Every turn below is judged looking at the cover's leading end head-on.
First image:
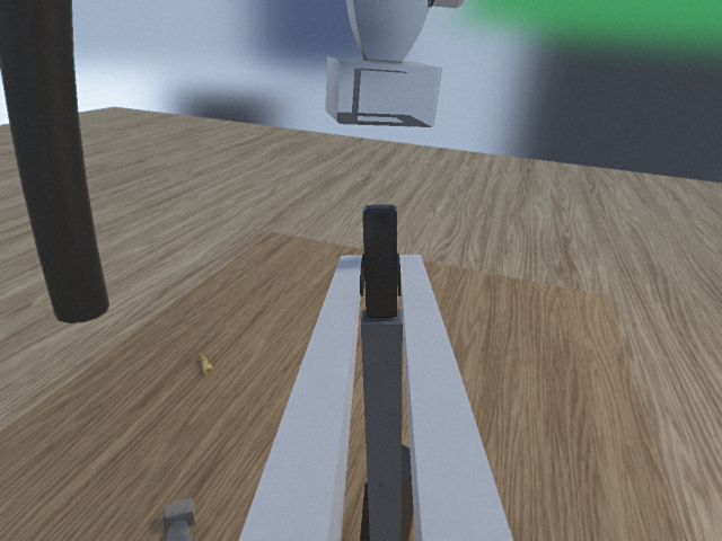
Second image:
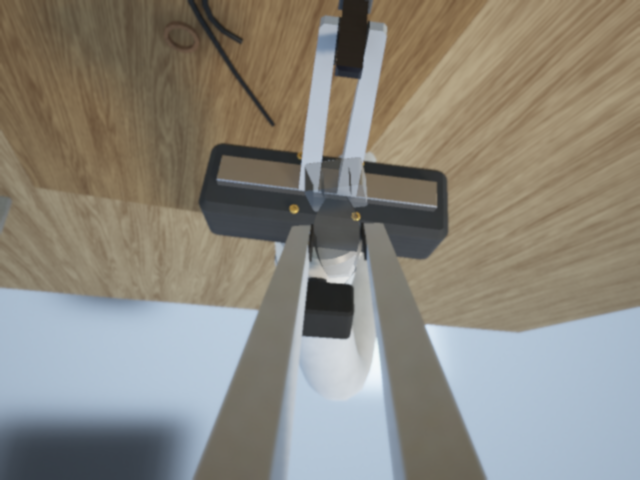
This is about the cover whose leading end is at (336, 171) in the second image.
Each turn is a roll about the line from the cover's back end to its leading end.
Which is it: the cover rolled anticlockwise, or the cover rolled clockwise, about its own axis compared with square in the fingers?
clockwise
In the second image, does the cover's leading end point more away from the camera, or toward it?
away
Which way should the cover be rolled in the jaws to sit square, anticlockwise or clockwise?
anticlockwise
